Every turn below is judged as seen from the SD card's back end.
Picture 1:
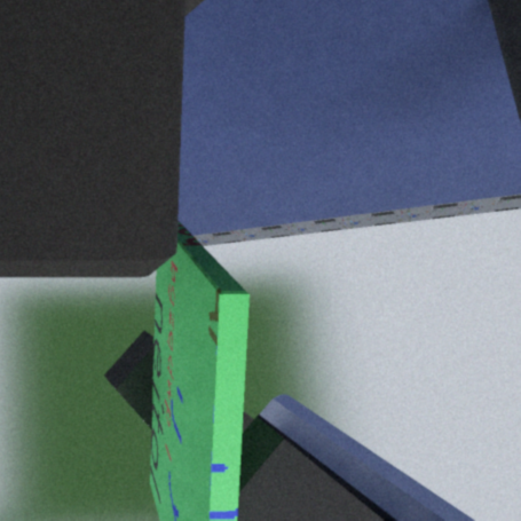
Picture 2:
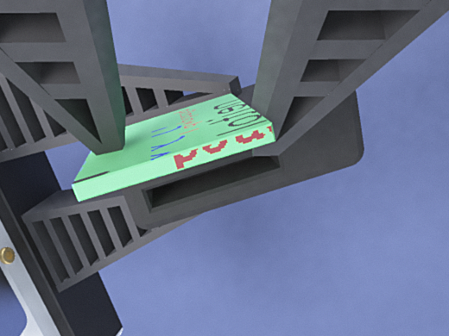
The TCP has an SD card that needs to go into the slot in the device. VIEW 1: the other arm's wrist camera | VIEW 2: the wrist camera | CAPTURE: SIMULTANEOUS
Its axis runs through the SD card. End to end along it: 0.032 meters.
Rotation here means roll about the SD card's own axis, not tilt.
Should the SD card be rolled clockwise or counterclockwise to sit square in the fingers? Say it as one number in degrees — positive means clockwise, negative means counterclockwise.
16.0

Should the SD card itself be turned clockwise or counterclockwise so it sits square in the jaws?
clockwise

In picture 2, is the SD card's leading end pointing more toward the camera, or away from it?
away
